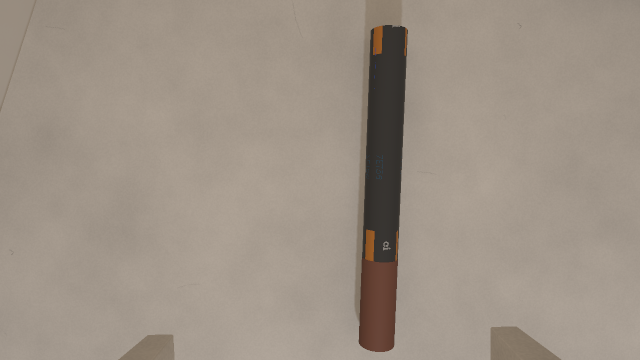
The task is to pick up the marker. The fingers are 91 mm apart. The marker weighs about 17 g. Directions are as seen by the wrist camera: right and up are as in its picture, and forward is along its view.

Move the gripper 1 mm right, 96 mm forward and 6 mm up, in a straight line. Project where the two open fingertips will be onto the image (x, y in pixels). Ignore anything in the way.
(245, 265) and (412, 261)

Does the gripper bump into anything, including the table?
Yes

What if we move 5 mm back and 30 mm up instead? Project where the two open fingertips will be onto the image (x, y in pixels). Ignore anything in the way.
(168, 263) and (498, 255)
